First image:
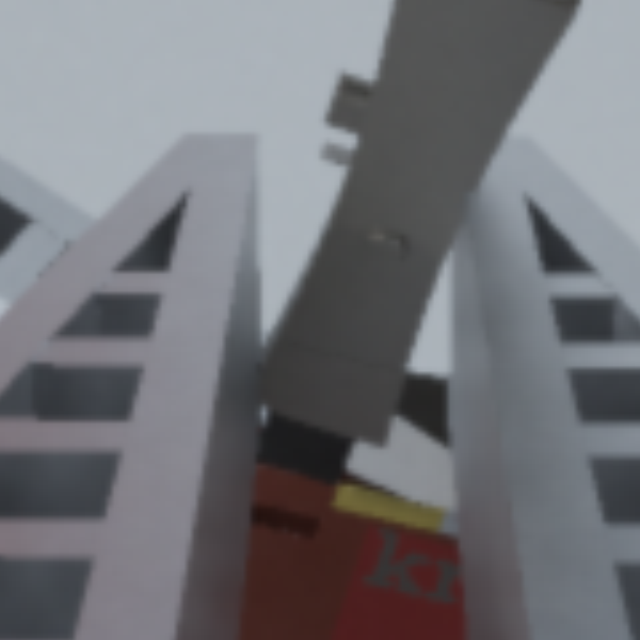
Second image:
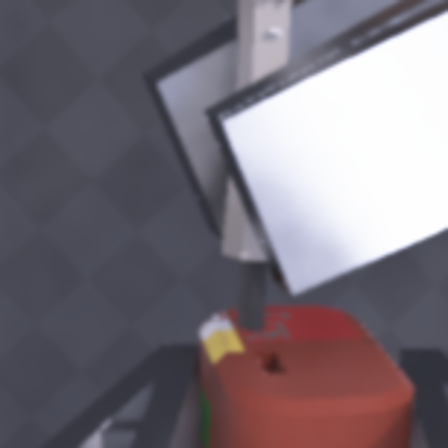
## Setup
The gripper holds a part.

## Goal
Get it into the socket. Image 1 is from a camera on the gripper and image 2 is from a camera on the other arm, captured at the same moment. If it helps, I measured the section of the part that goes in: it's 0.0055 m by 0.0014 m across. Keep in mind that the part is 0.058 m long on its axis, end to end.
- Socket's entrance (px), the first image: (272, 515)
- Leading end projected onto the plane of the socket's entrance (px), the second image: (249, 359)
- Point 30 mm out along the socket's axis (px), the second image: (277, 29)
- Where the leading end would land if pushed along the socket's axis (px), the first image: (293, 497)

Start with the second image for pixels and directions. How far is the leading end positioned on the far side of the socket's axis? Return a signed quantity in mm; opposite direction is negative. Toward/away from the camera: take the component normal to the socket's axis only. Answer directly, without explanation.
0.5
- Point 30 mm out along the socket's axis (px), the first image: (298, 136)
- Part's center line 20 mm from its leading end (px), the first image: (379, 255)
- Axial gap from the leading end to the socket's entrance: 3.0 mm
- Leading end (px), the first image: (296, 464)

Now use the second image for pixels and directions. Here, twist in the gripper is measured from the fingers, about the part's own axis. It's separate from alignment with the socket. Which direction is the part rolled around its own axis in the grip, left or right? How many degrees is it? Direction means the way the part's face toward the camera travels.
12° left
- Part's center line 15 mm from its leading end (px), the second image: (257, 165)
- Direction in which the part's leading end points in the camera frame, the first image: [-0.22, 0.62, 0.76]

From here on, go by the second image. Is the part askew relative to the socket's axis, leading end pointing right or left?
Left
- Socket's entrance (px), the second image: (270, 362)

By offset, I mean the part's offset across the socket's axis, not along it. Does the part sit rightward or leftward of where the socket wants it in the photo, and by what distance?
Leftward, 2.0 mm
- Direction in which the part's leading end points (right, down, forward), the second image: [-0.05, 0.98, 0.17]
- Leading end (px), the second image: (249, 329)

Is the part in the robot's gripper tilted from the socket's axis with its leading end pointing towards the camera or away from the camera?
Towards
